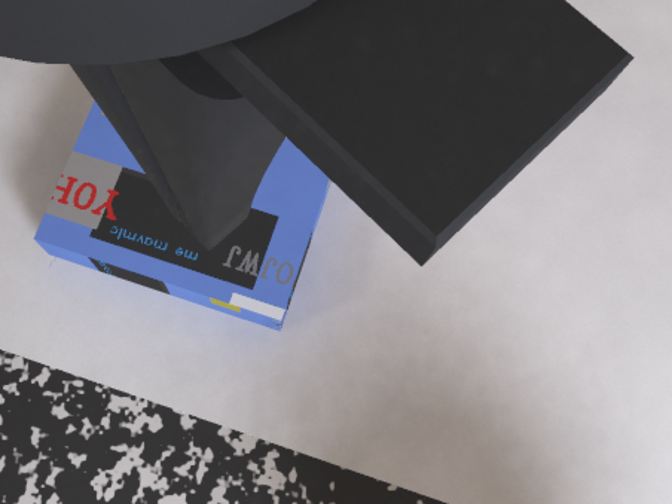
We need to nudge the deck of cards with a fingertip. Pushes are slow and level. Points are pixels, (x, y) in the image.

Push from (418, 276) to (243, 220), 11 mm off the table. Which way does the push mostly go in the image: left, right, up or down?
left

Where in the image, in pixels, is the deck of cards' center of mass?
(191, 205)

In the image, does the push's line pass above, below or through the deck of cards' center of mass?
Through it

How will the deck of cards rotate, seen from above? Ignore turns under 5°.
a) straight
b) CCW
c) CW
a
